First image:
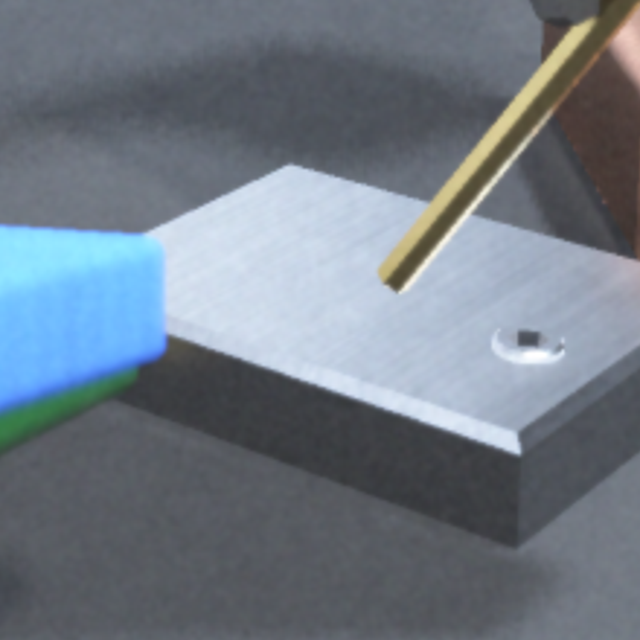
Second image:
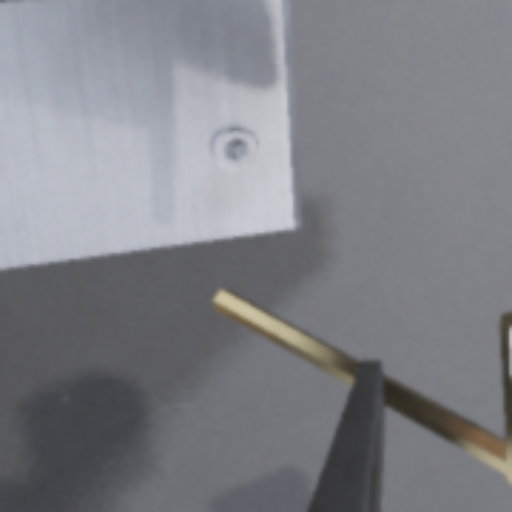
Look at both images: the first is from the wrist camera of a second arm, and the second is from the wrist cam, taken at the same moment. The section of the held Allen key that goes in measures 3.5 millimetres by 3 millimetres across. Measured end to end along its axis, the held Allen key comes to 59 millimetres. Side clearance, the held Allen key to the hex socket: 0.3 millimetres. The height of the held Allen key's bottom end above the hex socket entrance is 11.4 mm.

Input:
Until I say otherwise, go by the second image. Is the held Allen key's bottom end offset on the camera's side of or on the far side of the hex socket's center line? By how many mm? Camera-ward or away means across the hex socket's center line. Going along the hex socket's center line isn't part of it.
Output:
Far side, 19 mm

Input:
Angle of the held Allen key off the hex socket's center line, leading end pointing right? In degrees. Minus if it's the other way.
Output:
-33

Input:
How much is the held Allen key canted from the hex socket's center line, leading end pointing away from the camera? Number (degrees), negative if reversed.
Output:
6

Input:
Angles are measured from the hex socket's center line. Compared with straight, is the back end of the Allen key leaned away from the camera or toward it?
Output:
Toward the camera

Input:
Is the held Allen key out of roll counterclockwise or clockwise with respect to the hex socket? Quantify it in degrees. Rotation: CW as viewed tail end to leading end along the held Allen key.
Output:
Hard to tell from this view: probably between 8° clockwise and 26° counterclockwise. I'd look again from closer, or from another side.

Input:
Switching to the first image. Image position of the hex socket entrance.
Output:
x=528, y=338

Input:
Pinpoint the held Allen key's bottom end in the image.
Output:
x=390, y=281

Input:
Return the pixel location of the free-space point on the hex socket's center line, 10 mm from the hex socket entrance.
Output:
x=533, y=244

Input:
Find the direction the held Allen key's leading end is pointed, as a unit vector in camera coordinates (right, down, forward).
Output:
[-0.50, 0.73, 0.47]

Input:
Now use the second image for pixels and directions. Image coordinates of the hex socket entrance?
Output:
x=235, y=149

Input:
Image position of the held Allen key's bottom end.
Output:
x=222, y=299

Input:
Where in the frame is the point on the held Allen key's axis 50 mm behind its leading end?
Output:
x=476, y=440

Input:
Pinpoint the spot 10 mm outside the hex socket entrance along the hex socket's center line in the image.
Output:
x=241, y=183

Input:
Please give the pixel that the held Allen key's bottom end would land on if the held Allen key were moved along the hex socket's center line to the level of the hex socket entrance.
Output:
x=216, y=256

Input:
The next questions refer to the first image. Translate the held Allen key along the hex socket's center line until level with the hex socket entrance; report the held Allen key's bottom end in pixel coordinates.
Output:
x=387, y=393

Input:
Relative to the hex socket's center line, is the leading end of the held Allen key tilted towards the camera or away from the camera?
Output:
Away

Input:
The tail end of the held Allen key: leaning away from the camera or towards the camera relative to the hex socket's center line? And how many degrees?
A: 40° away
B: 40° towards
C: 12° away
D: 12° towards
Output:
D

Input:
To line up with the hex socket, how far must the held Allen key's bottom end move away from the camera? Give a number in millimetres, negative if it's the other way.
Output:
14
